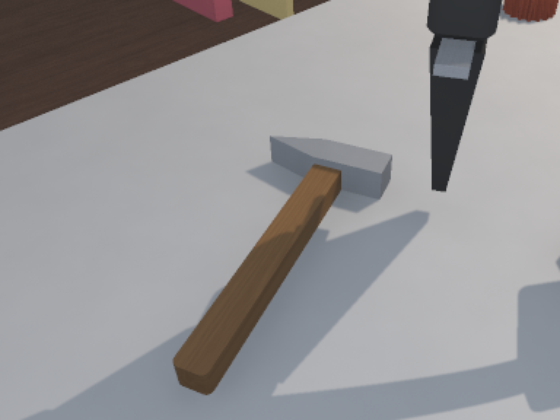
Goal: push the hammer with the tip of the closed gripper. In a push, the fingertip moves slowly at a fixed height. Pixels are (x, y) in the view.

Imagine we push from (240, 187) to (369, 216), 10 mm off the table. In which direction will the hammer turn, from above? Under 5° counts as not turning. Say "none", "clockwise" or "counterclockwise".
counterclockwise
